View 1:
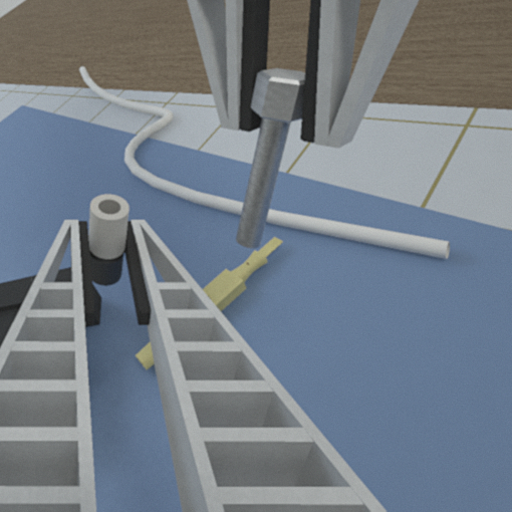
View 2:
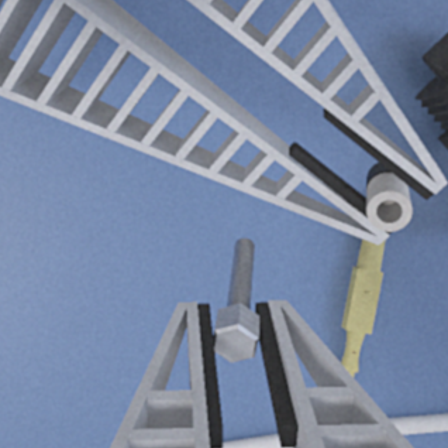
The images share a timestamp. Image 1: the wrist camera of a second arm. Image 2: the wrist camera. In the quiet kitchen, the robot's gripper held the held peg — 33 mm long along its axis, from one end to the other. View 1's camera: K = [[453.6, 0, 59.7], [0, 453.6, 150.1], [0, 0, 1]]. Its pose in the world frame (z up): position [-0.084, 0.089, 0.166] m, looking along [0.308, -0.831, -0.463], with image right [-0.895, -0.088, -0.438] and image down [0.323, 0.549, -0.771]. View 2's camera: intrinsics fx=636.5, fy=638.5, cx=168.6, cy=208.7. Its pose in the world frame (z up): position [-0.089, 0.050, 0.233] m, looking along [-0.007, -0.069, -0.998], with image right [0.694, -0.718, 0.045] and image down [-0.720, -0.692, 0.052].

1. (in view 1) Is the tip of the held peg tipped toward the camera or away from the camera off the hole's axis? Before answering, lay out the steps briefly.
If it were straight, the held peg would be seen about 49° from end-on
It's seen about 58° from end-on
Its back end leans 58 - 49 = 9° away from the camera, so its tip points toward the camera
=> toward

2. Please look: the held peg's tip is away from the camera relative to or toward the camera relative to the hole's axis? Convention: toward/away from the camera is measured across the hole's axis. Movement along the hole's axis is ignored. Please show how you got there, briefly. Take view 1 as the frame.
View 1: tip at x=247, y=241, hole at x=109, y=206
View 2: tip at x=244, y=246, hole at x=389, y=211
Let g be the gap along the axis, d the offset away from view 1's camera, and s the offset to the right in view 1
s ≈ 28.8 mm
In view 1 it looks -4.1 mm out along the axis: 0.75 g + 0.65 d - 0.12 s = -4.1
In view 2 it looks 4.8 mm out along the axis: 0.36 g + 0.86 d + 0.36 s = 4.8
Solving: g = 7.5 mm, d = -9.6 mm
=> toward

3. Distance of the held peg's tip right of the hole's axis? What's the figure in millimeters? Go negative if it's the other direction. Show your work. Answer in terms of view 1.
Tip at x=247, y=241, hole at x=109, y=206
Gap along the axis ≈ 7.1 mm
Pushed straight in, it lands at x=239, y=266
Its miss has a component of 138.2 px right
Scale that way ≈ 4.8 px/mm
Offset = 138.2 / 4.8 = 28.8 mm
=> 28.8

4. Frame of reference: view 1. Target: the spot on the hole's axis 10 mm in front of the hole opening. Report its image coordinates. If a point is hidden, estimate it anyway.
x=112, y=172

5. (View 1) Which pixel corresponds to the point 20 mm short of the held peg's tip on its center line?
x=270, y=145

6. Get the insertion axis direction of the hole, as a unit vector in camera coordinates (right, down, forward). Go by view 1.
[0.00, 0.83, 0.56]

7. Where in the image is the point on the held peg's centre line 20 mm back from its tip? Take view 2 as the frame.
x=239, y=302

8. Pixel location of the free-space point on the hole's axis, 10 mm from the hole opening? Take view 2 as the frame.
x=391, y=229

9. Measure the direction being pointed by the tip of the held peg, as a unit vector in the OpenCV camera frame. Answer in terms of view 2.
[0.16, -0.47, 0.87]

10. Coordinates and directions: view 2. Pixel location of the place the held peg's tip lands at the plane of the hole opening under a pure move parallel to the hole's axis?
x=249, y=234

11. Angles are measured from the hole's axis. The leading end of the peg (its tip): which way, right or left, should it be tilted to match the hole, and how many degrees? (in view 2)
Right, 7°
